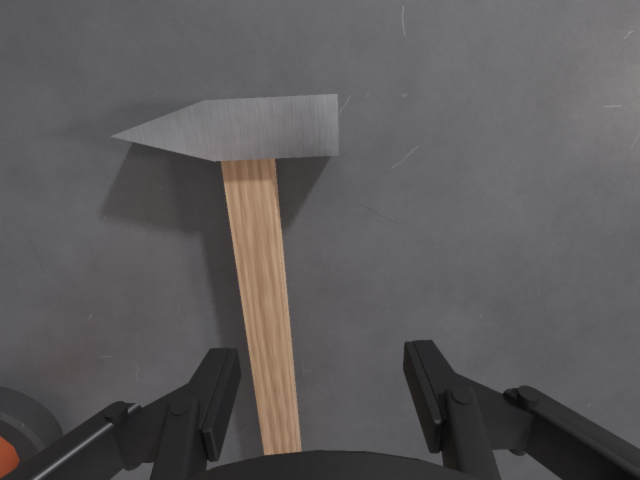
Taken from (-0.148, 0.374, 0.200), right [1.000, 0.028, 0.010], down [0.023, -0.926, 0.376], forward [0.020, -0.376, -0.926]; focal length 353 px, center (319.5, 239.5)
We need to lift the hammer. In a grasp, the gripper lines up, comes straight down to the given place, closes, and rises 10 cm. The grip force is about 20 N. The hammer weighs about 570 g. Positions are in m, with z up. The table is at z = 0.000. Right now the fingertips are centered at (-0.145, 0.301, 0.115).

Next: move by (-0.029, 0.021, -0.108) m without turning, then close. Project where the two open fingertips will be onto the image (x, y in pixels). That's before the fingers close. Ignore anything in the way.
(223, 196) and (311, 192)

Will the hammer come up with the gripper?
Yes

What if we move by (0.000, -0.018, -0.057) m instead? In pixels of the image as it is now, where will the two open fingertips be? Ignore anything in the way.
(266, 307) and (370, 302)

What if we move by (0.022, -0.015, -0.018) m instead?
(312, 361) and (447, 356)

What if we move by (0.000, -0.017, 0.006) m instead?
(239, 418) and (401, 412)

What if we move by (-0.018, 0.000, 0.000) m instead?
(179, 360) and (343, 354)

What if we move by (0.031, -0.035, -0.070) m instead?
(330, 323) and (424, 319)
